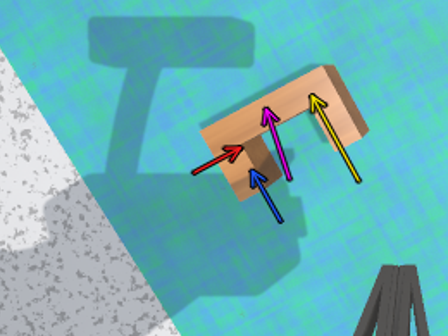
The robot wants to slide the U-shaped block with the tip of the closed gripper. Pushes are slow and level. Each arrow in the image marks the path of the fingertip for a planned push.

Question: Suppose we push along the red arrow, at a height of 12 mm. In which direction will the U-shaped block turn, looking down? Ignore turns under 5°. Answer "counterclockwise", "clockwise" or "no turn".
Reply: no turn
